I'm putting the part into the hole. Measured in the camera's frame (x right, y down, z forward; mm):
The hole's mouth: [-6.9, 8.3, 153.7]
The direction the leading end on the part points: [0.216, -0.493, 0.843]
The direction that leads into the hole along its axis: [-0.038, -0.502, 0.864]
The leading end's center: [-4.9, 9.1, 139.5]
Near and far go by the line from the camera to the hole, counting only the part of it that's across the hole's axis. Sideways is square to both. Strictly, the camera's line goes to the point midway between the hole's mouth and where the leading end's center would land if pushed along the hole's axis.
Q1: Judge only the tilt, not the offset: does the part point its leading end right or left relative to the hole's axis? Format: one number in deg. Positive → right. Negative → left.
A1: 15
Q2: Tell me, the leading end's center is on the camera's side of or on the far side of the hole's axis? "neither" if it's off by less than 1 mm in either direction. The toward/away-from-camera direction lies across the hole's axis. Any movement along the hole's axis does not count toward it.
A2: camera's side
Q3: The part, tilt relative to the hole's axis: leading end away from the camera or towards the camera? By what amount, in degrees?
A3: 0°
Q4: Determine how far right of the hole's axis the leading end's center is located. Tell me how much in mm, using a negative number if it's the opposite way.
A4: 1
